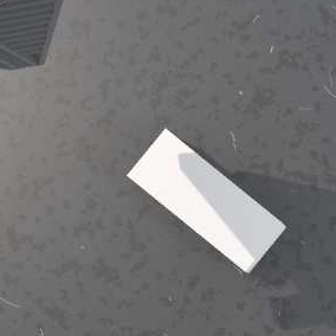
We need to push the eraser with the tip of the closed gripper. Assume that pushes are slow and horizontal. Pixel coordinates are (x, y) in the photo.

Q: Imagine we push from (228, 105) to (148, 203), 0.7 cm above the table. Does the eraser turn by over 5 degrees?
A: Yes
